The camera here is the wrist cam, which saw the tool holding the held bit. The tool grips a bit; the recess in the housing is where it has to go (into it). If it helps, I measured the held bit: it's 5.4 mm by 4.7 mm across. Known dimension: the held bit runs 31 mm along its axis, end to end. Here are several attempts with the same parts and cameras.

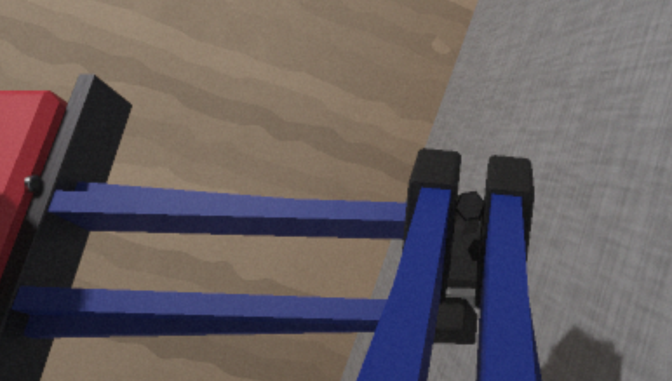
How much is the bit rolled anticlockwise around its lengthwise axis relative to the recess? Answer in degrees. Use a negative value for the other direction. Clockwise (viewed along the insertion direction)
13
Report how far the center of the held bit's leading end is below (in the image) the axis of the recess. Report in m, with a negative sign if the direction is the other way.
0.002
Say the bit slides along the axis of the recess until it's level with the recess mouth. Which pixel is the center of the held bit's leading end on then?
(464,256)
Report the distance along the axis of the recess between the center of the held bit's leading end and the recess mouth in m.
Can't tell exactly when looking along the axis: roughly 0.024 to 0.045 m. A look from the side would settle it.

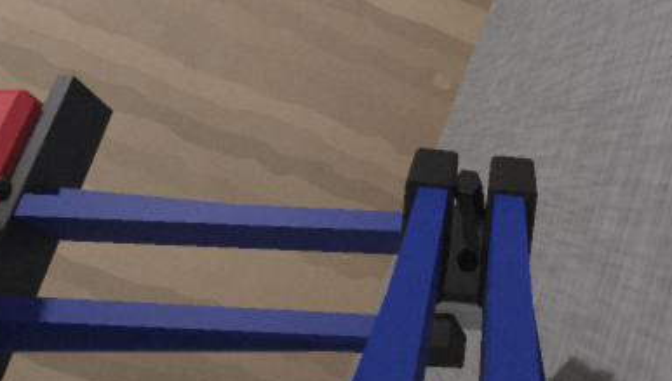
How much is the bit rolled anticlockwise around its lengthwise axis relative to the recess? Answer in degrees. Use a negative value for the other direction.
-5
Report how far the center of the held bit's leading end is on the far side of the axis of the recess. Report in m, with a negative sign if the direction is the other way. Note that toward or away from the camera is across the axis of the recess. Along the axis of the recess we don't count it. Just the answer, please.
-0.001
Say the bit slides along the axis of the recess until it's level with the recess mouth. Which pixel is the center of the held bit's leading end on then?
(472,266)
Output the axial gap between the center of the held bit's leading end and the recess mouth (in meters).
0.019

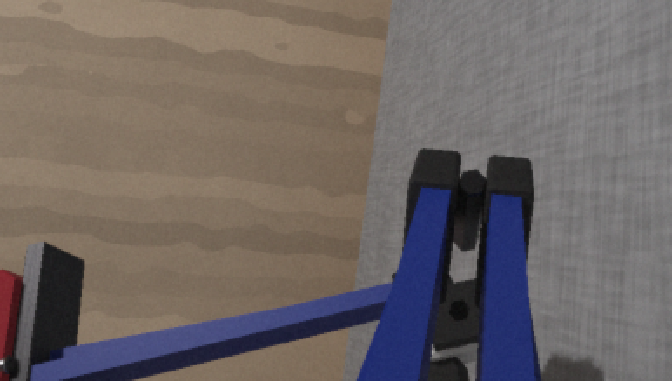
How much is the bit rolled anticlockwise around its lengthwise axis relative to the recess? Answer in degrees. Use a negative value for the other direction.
0
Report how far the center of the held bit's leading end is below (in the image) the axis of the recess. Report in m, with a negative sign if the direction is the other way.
0.000
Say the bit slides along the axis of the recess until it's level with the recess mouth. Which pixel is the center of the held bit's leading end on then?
(459,310)
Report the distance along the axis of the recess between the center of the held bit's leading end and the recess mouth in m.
Can't tell exactly when looking along the axis: roughly 0.053 to 0.076 m. A look from the side would settle it.
